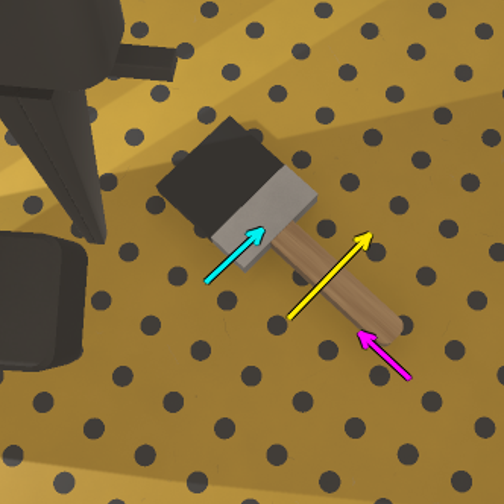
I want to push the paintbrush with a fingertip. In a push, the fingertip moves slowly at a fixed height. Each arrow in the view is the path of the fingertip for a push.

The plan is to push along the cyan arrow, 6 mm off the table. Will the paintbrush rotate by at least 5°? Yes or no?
No
